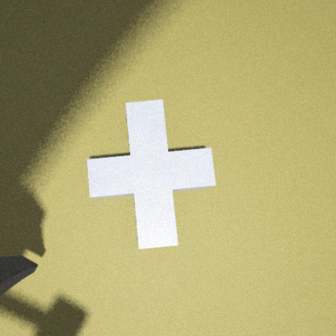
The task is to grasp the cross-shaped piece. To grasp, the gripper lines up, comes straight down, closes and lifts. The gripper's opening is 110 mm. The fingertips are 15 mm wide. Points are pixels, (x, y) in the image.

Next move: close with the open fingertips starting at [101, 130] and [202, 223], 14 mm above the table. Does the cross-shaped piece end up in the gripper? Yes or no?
Yes
